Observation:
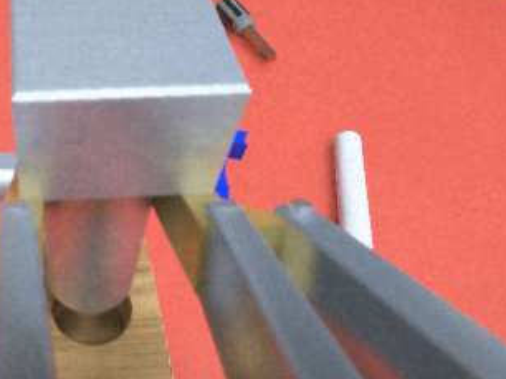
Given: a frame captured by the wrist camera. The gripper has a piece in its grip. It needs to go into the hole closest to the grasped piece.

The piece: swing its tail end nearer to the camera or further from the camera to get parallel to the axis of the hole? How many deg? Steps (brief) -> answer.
Bottom at (89, 272)
50 mm back along its center line: (99, 183)
If it were straight, that would be at (100, 185)
The difference has a component of 1.8 px further from the camera
At about 2.81 px/mm, that's 1.8 / 2.81 = 0.6 mm
Its tail end leans asin(0.6 / 50) = 1° that way, so its bottom points nearer to the camera
Answer: Nearer, 1°
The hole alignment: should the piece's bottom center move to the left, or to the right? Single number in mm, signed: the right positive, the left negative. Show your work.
Bottom at (89, 272), hole at (91, 306)
Gap along the axis ≈ 22.6 mm
Pushed straight in, it lands at (86, 301)
Its miss has a component of 5.8 px to the left
Scale that way ≈ 2.59 px/mm
Offset = 5.8 / 2.59 = 2.2 mm
Answer: 2.2
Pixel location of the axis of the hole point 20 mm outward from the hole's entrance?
(94, 281)
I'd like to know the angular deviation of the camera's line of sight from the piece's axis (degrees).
30°
